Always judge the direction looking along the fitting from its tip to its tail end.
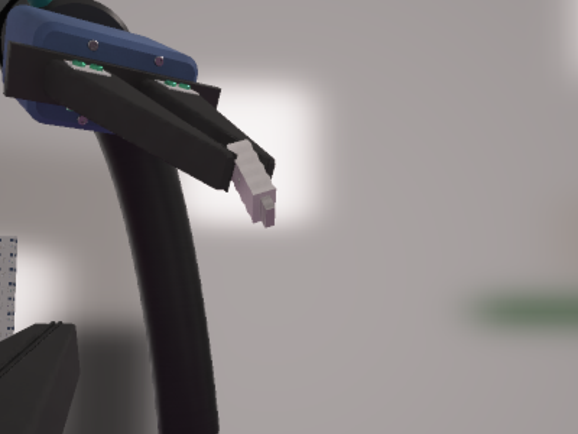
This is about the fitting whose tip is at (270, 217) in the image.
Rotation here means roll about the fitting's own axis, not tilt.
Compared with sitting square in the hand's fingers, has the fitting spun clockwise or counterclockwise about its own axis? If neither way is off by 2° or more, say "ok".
counterclockwise
